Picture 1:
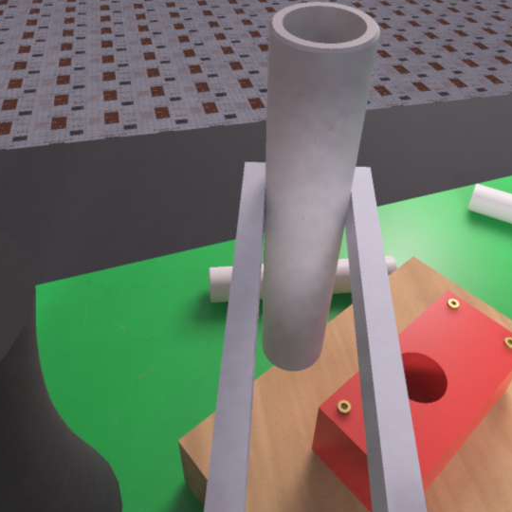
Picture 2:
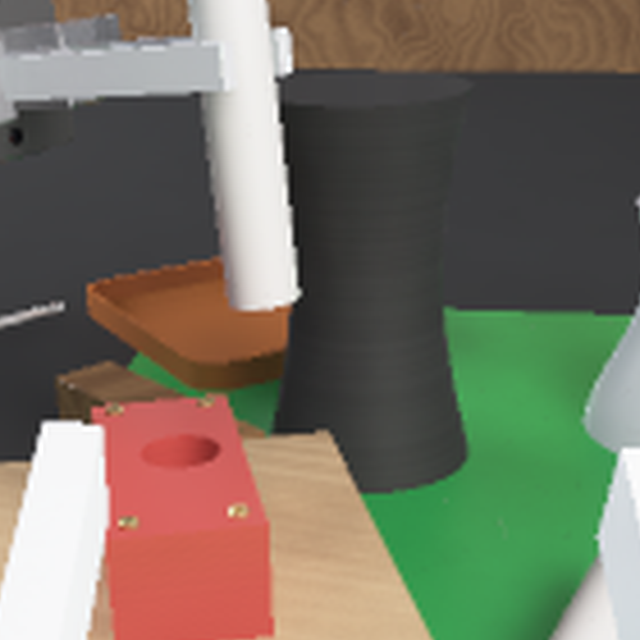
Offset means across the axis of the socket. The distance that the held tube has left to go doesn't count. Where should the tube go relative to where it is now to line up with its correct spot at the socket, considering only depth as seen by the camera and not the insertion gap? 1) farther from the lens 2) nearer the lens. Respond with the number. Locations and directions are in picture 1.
1
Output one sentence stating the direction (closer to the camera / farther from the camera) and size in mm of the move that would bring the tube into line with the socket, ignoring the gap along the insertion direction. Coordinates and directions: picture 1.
Move it 18.3 mm farther from the camera.
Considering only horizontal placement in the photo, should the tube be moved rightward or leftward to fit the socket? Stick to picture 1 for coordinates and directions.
It should be moved rightward.
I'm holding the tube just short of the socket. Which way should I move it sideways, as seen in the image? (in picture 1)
Right.
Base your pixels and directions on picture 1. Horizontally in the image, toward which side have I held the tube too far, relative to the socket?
The left.
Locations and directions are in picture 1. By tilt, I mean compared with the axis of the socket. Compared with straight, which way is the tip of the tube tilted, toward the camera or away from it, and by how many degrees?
Away from the camera, 6°
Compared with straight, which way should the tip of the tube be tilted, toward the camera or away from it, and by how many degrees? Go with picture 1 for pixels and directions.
Toward the camera, 6°
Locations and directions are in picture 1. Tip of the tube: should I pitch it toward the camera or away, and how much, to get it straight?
Toward, 6°
